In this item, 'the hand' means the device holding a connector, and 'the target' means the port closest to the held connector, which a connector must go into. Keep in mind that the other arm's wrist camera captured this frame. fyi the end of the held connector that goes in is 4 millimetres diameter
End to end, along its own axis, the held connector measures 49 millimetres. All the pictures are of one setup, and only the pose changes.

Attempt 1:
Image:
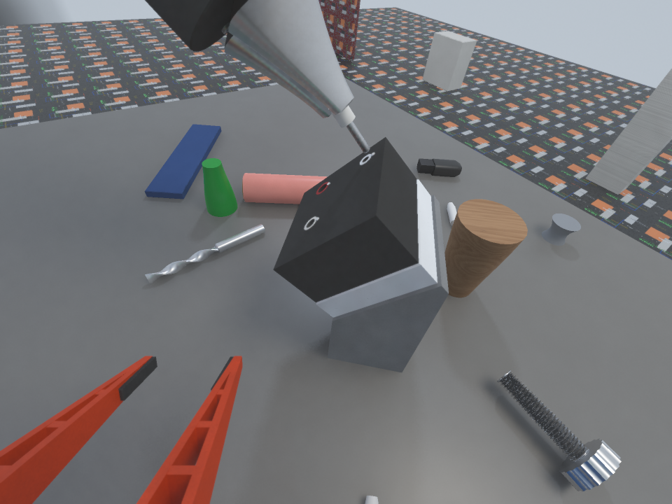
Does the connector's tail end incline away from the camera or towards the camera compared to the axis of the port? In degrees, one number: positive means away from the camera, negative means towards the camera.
-3
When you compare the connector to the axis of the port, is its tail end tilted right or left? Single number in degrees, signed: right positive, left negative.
5
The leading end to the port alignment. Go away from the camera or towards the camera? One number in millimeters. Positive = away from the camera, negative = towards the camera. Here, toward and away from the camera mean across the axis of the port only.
-0.4
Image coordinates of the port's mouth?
(365, 159)
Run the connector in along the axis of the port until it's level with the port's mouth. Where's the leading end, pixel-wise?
(370, 154)

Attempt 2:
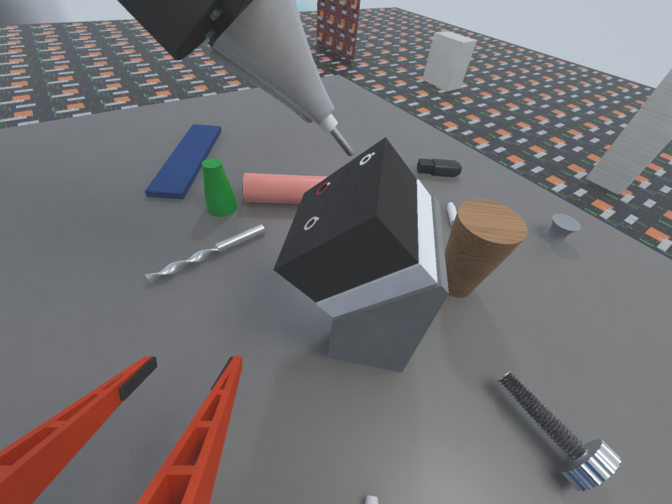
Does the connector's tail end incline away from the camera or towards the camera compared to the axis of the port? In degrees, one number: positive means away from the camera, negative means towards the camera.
-5
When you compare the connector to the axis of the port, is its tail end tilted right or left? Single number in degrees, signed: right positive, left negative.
2
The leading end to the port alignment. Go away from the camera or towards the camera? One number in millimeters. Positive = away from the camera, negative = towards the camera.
-7.1
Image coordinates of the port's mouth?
(365, 159)
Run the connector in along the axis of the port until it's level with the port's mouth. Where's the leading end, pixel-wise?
(357, 161)

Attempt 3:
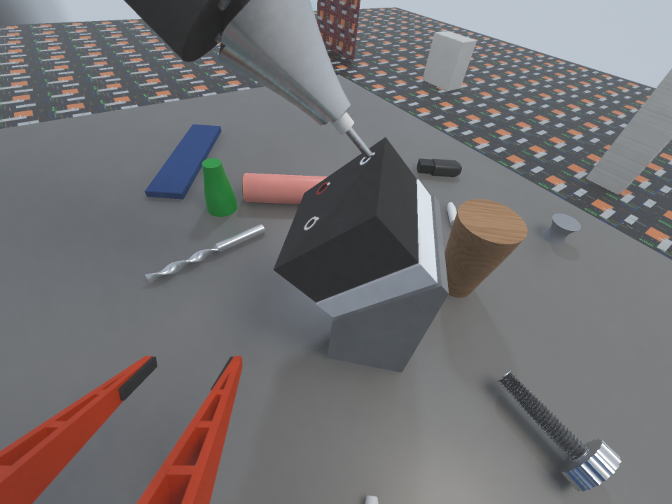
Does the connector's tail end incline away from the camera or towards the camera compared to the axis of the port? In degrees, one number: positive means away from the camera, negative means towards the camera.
0
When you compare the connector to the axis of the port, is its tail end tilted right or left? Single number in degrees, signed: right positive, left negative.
0
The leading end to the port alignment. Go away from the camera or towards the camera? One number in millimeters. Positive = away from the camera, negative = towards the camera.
6.2
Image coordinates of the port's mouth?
(365, 159)
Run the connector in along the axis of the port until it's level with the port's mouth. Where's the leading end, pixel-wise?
(372, 159)

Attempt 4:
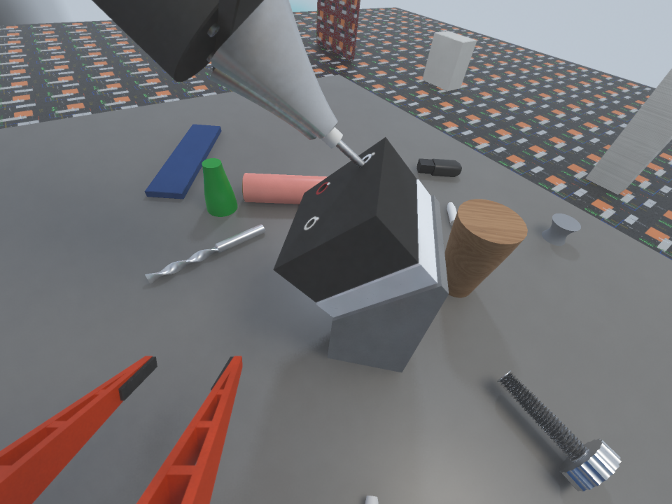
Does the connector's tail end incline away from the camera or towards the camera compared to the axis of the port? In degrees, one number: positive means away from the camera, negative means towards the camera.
2
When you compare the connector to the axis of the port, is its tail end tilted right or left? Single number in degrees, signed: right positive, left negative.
-7
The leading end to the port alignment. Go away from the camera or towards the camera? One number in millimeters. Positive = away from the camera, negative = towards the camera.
4.9
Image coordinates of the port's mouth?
(365, 159)
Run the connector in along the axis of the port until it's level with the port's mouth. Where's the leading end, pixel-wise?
(363, 166)

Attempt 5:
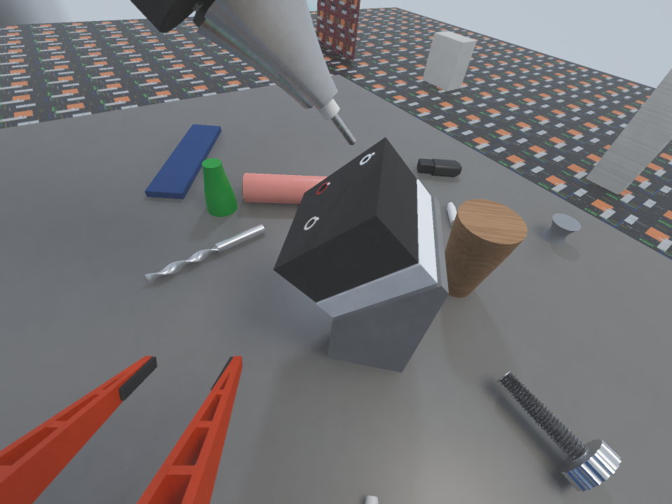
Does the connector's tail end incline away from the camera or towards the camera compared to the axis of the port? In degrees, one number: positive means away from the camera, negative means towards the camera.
-8
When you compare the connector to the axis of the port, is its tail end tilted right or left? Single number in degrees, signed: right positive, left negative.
3
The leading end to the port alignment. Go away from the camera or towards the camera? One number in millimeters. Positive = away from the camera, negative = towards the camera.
1.1
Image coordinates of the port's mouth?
(365, 159)
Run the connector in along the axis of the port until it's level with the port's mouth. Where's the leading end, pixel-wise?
(366, 159)

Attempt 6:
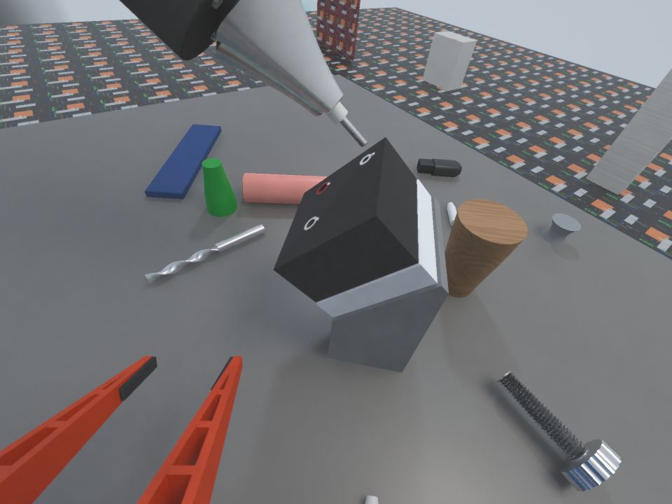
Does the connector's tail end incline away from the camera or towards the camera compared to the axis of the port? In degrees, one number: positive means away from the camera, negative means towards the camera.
0
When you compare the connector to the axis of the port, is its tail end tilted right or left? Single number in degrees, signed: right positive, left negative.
-2
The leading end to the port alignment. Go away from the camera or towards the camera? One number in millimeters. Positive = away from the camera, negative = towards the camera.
-2.1
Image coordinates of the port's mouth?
(365, 159)
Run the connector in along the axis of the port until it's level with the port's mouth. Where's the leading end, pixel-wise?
(371, 152)

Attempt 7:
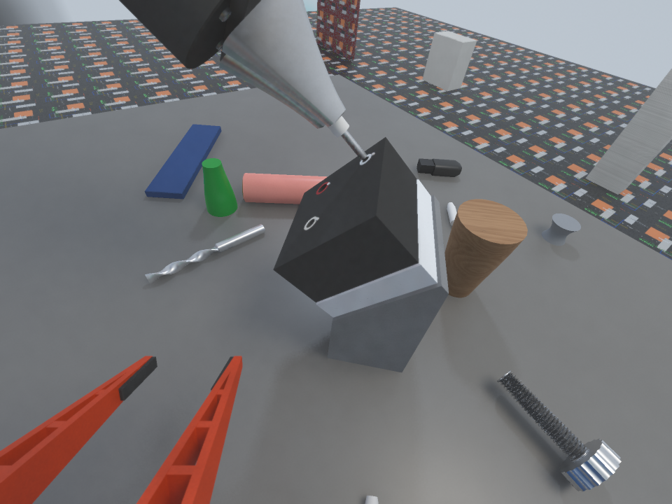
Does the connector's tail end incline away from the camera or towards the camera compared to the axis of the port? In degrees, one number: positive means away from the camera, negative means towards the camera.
0
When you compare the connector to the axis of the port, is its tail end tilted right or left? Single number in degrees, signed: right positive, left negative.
0
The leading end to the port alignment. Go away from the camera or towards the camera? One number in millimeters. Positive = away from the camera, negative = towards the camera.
0.0
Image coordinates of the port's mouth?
(365, 159)
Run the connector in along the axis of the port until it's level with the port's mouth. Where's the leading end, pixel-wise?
(365, 159)

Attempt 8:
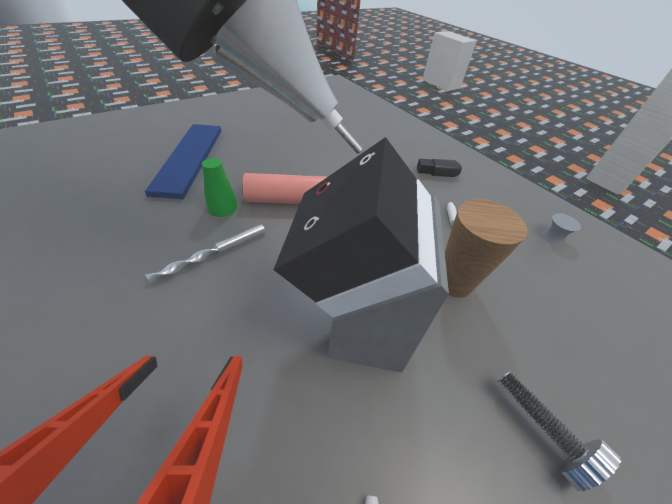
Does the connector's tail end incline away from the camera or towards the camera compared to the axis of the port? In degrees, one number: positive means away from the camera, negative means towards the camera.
6
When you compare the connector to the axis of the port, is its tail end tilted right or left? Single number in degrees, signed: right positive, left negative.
-2
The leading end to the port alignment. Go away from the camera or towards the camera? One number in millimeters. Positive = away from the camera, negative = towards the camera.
-1.3
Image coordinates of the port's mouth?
(365, 159)
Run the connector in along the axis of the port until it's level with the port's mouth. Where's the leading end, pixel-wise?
(365, 158)
